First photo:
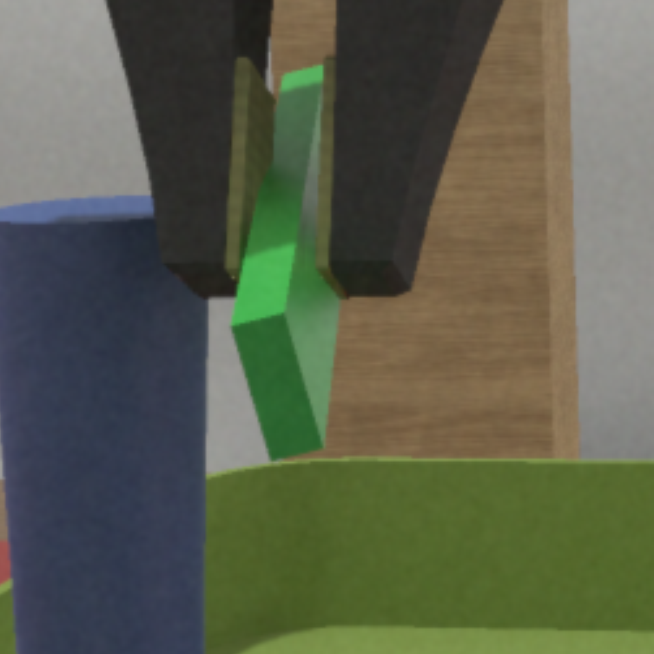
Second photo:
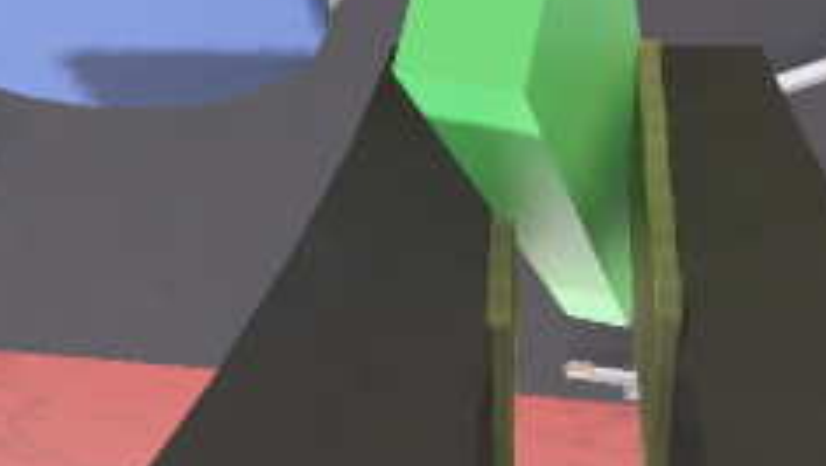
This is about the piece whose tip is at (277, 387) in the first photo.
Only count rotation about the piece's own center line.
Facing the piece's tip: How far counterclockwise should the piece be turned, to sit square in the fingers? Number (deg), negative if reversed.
-12
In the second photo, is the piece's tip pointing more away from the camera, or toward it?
away
